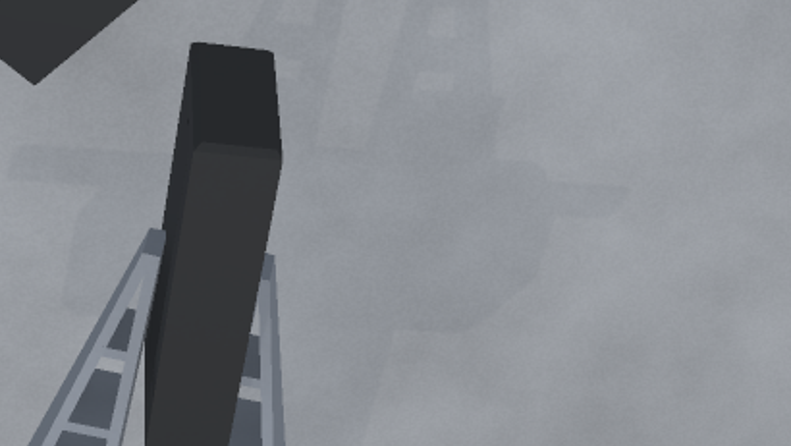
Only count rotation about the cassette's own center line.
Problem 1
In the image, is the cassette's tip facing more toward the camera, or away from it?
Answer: toward
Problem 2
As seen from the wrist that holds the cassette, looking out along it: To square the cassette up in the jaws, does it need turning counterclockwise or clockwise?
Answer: counterclockwise
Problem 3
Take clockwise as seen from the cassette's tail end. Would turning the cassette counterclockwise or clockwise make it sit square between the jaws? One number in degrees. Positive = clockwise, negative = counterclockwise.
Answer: -9
